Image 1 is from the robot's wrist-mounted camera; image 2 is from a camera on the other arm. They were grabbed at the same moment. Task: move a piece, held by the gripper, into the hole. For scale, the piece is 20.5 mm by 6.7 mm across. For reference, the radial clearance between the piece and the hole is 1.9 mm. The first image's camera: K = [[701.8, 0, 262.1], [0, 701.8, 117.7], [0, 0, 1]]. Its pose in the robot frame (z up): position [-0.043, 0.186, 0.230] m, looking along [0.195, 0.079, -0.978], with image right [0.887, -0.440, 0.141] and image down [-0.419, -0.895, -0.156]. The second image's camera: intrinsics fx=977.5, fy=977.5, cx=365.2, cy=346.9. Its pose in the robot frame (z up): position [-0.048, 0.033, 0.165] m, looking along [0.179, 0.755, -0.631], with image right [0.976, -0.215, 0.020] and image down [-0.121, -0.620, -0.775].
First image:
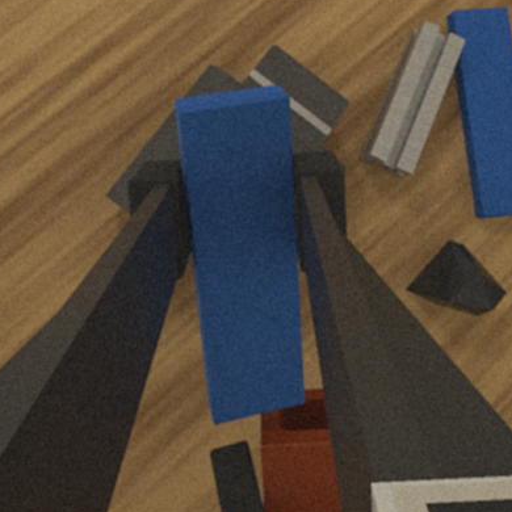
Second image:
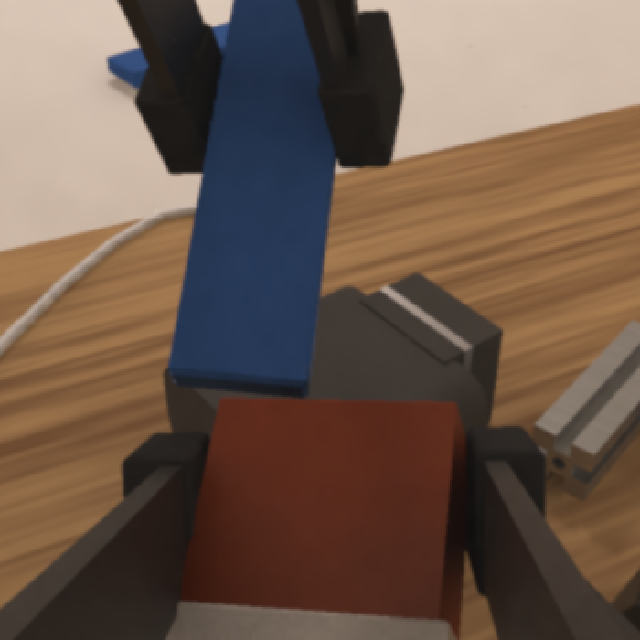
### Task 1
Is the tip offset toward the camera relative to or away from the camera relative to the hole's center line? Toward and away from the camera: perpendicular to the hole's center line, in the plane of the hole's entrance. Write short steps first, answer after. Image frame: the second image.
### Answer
The second image: tip at [238, 386], hole at [350, 428]
The first image: tip at [256, 405], hole at [333, 413]
Let g be the gap along the axis, d the offset away from the second image's camera, and s the offset to the right in the second image
s ≈ -17.0 mm
In the second image it looks 3.9 mm out along the axis: 0.92 g - 0.4 d - 0.03 s = 3.9
In the first image it looks 1.5 mm out along the axis: 0.8 g + 0.55 d + 0.24 s = 1.5
Solving: g = 5.0 mm, d = 2.9 mm
So: away
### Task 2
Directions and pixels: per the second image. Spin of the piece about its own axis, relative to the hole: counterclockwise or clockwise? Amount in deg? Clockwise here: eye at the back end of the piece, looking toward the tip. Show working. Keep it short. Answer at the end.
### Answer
Across its tip, its midline runs from [173, 380] to [304, 393]
Matched to the hole, that would run from [177, 385] to [301, 387]
So it's rolled about 14° counterclockwise
So: 14 deg counterclockwise
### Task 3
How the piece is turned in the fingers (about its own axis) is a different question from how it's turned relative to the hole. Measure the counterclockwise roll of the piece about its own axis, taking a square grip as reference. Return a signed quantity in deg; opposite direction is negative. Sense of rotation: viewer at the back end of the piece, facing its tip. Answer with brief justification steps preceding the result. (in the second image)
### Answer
Across its tip, its midline runs from [173, 380] to [304, 393]
Square in the fingers, that would run from [177, 385] to [301, 387]
So it's rolled about 14° counterclockwise
So: 14
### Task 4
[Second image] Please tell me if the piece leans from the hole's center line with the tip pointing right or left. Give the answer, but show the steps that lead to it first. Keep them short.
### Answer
Tip at [238, 386]
50 mm back along its center line: [280, 104]
If it were straight, that would be at [291, 128]
The difference has a component of 13.2 px left
At about 5.93 px/mm, that's 13.2 / 5.93 = 2.2 mm
Its back end leans asin(2.2 / 50) = 3° that way, so its tip points right
So: right
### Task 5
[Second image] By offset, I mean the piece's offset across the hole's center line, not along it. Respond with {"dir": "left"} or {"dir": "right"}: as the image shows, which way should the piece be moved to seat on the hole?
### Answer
{"dir": "right"}
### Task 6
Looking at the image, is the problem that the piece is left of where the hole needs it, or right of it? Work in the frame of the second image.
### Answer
It's left of it.
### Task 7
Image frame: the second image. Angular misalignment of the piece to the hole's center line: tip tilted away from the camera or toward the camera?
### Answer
away
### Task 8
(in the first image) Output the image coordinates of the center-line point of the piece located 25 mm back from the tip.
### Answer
[249, 311]
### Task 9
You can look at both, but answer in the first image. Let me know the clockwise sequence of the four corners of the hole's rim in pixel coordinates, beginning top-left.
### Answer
[279, 401], [383, 395], [391, 425], [280, 431]
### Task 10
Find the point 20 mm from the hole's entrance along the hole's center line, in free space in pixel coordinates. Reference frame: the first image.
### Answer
[330, 333]
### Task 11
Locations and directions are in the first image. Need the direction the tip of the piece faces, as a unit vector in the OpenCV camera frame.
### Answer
[0.06, 0.93, 0.36]
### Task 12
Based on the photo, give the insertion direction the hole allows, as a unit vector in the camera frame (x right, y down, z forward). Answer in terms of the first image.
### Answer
[0.06, 0.97, 0.24]
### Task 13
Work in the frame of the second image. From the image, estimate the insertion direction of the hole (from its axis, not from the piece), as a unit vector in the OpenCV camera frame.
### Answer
[-0.12, 0.87, -0.48]
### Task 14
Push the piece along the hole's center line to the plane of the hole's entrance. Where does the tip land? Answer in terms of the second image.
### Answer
[232, 417]
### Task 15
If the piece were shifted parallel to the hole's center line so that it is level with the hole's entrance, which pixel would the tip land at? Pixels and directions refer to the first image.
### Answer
[258, 425]
